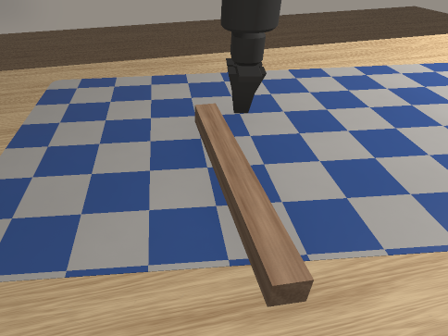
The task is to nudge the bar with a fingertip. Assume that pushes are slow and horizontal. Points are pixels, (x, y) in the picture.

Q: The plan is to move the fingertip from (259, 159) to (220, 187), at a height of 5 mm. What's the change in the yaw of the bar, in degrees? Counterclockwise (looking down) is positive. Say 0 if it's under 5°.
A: 0
